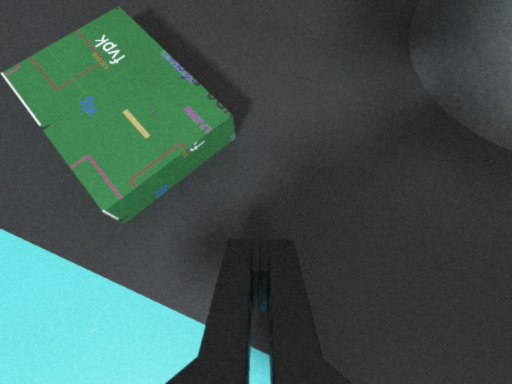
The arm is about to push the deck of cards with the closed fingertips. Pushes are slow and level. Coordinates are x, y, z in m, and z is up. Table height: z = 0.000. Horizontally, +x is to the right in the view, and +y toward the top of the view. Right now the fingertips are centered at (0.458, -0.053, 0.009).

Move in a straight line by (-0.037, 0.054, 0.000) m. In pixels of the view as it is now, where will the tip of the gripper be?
(169, 126)

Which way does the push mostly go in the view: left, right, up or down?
up

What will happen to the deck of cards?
It slides, and turns counterclockwise by about 5° (seen from above).

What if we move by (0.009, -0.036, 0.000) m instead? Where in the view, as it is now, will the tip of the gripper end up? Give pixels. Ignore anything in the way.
(291, 382)

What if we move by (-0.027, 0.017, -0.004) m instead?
(190, 215)
